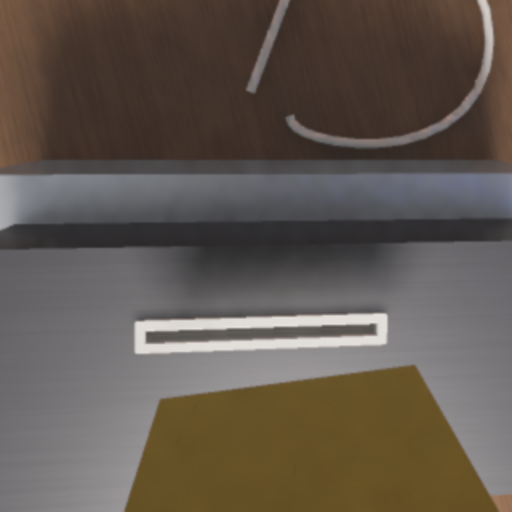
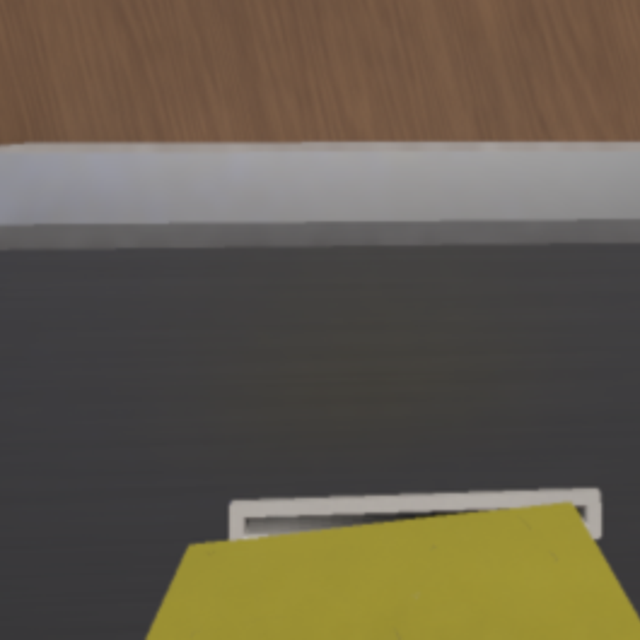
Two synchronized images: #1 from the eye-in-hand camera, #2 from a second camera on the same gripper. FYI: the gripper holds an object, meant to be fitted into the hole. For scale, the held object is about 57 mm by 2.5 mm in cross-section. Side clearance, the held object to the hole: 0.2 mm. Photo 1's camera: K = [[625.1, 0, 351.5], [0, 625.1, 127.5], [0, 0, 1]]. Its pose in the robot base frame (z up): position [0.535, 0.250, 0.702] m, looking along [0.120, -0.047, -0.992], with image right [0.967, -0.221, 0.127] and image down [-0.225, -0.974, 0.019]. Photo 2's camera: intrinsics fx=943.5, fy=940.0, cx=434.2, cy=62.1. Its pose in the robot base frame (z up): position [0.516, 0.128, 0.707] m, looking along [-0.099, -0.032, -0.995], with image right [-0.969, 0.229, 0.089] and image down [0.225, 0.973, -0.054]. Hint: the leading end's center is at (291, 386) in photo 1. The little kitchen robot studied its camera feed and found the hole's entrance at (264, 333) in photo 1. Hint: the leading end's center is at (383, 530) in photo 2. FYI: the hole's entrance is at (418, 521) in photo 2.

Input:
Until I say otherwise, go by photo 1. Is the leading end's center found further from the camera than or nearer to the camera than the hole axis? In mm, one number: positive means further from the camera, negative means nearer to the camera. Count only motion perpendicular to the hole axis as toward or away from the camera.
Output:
6.4

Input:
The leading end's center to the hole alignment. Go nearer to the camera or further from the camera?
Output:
Nearer

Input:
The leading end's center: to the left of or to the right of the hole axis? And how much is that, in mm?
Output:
Right, 6.2 mm

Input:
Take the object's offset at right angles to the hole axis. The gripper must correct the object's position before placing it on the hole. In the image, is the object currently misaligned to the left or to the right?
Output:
To the right

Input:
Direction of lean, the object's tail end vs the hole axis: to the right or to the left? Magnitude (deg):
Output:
Right, 1 degree

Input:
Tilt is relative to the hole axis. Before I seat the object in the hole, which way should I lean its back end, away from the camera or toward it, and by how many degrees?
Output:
Toward the camera, by 2 degrees.

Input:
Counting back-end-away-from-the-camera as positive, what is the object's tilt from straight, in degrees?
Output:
2 degrees

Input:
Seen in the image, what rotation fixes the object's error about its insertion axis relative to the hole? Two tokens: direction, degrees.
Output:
clockwise 5

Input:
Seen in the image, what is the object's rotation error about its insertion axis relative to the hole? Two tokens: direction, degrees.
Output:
anticlockwise 5
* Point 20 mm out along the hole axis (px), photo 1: (262, 364)
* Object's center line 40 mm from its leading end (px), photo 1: (304, 502)
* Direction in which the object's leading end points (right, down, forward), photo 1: [-0.15, -0.06, 0.99]
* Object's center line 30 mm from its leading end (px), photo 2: (387, 633)
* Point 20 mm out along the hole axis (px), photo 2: (428, 580)
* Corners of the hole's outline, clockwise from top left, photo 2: (244, 519), (586, 506), (586, 523), (244, 536)
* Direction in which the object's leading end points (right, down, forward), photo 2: [-0.07, 0.09, 0.99]
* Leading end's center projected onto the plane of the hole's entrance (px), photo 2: (380, 485)
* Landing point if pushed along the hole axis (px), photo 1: (289, 356)
